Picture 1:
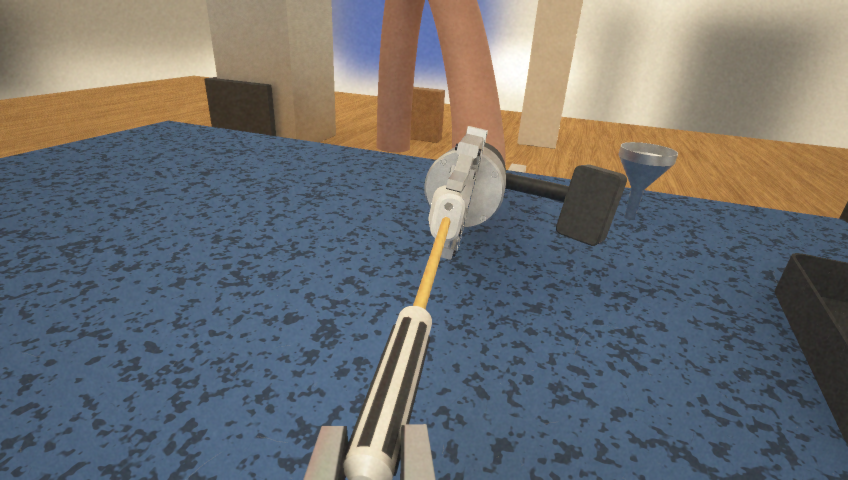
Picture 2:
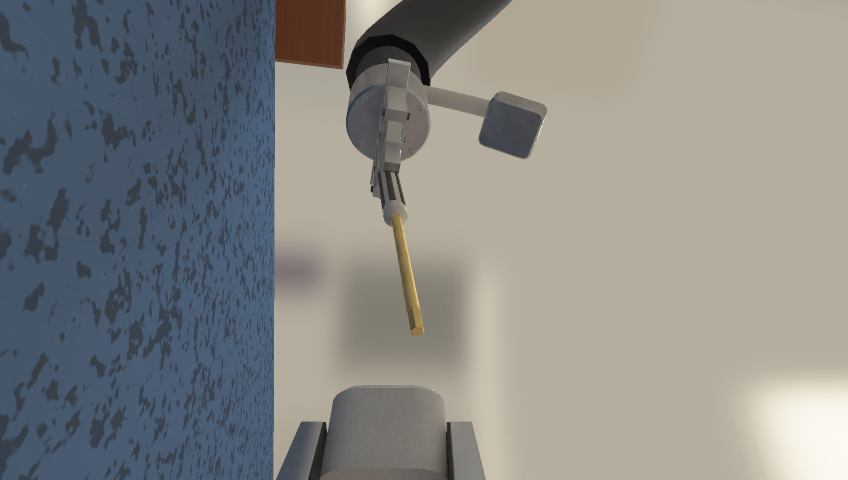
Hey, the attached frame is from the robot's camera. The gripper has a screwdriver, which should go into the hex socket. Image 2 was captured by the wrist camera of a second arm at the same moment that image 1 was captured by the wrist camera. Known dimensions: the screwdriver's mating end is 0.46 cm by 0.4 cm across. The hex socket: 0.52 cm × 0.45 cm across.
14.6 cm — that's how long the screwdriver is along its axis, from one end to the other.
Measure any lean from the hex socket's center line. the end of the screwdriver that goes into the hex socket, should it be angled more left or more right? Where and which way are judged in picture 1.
left

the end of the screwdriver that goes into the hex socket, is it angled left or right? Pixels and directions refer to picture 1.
right

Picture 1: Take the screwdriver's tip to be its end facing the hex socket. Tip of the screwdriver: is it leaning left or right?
Right.

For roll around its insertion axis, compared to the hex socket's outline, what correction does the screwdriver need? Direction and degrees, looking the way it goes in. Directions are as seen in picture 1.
Counterclockwise 12°

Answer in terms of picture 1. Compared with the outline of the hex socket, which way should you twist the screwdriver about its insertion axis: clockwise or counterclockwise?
Twist it counterclockwise.

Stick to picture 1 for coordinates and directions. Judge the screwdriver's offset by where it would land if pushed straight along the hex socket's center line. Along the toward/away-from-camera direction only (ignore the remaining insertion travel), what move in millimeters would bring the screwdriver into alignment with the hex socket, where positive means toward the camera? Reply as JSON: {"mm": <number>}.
{"mm": -2}

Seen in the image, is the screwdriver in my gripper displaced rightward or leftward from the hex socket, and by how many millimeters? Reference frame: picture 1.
Leftward, 3 mm

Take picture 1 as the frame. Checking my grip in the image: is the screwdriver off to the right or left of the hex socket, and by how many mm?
Left, 3 mm

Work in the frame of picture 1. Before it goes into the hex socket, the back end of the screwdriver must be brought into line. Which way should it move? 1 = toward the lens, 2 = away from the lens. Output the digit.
1

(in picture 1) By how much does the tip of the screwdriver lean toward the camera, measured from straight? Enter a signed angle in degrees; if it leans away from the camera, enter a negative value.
2°

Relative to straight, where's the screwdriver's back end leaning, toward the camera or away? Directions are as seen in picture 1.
It's leaning away from the camera.
